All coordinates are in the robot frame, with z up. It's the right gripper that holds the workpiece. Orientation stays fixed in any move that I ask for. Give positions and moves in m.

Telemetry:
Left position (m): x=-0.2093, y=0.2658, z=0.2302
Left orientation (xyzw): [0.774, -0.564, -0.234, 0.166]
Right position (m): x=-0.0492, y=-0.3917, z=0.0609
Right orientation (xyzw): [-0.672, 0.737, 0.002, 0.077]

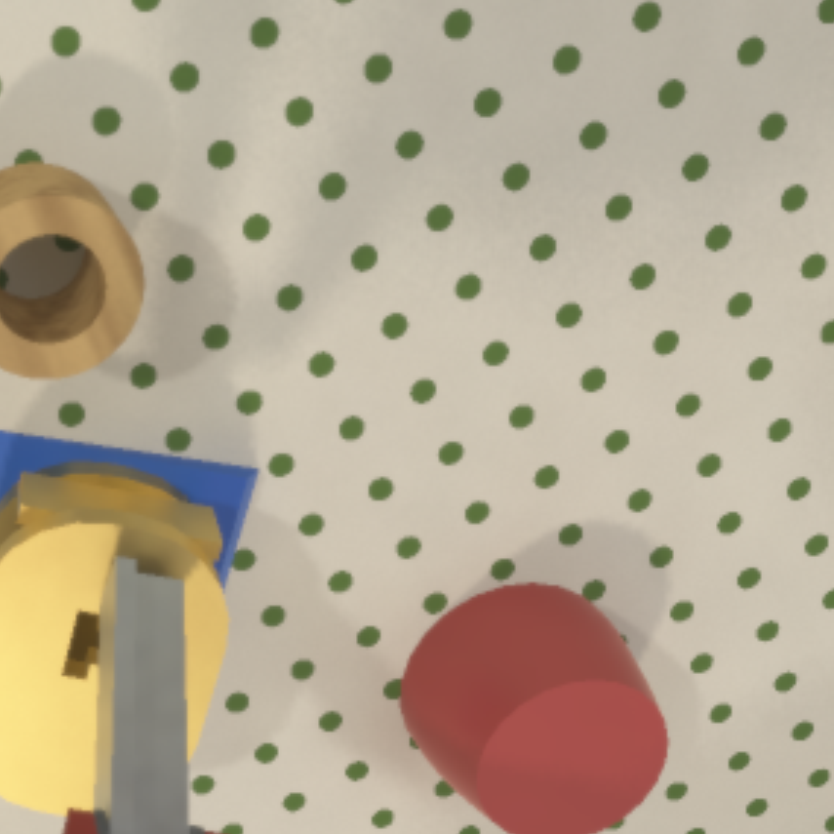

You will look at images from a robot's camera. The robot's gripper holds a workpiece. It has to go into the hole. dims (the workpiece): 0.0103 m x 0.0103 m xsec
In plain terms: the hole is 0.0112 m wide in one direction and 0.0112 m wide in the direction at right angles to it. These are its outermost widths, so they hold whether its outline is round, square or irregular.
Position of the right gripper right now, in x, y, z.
x=-0.0492, y=-0.3917, z=0.0609

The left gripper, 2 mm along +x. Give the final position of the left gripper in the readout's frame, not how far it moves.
x=-0.2073, y=0.2658, z=0.2302
